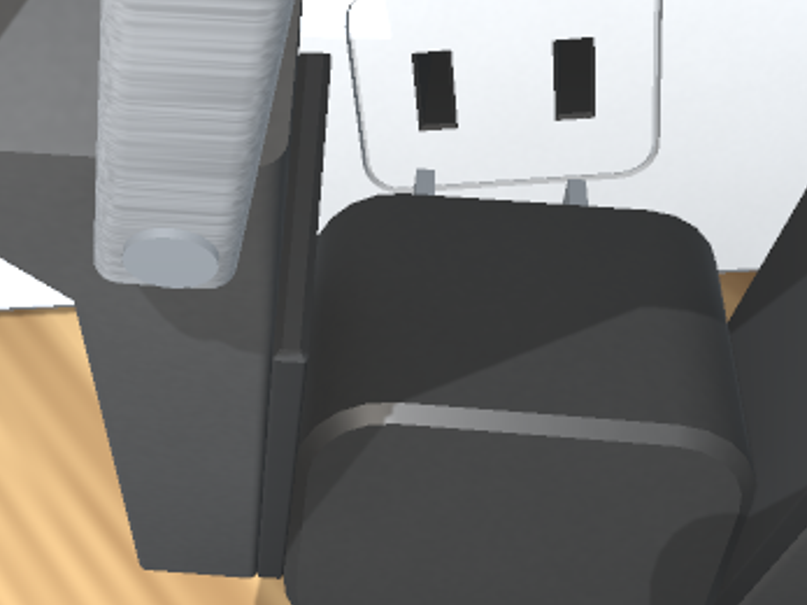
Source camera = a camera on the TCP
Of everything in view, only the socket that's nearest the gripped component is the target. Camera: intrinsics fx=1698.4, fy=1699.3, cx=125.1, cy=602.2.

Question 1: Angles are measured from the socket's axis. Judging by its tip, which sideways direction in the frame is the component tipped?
Left
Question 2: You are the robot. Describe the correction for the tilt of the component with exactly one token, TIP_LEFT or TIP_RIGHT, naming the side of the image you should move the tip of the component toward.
TIP_RIGHT
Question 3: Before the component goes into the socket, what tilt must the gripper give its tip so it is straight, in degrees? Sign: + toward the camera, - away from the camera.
+2.1°
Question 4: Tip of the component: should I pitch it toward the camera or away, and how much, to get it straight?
Toward, 2.1°
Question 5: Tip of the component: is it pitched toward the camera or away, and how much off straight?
Away, 2.1°
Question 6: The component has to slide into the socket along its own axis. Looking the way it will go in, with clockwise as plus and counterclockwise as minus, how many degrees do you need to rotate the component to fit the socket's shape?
-11.9°
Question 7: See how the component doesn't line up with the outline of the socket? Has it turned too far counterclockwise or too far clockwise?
clockwise
